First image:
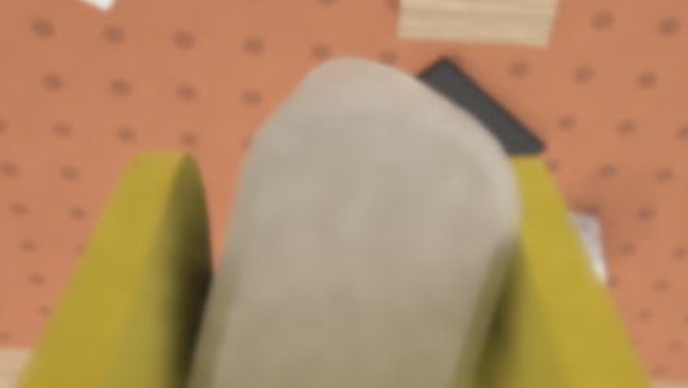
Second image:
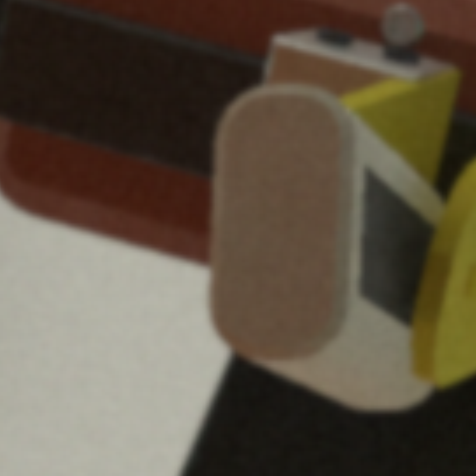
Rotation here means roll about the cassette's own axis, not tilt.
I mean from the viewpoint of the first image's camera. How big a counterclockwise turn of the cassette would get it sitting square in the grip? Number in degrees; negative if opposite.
15
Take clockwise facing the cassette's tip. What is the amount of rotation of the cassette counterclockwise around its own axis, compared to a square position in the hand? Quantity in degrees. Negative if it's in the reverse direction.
15
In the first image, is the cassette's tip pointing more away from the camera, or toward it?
Away
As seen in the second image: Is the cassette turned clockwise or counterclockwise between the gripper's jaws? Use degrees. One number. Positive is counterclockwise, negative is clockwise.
15
